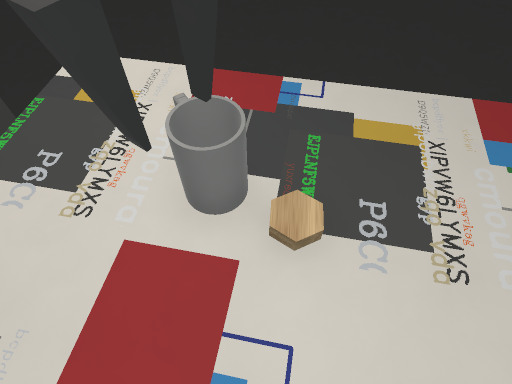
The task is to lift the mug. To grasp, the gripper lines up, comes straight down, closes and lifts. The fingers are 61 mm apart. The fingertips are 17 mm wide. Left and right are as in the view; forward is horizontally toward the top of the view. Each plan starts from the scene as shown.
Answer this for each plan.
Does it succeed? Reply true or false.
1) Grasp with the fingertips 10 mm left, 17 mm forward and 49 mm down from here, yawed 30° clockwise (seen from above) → true
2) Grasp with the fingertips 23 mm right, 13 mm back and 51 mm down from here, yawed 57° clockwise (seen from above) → false
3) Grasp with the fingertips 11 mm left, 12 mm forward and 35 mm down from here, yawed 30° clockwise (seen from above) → true
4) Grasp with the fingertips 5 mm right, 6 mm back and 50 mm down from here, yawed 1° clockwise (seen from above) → true
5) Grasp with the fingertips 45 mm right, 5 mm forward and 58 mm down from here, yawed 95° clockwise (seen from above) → true
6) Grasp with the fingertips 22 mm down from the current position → false
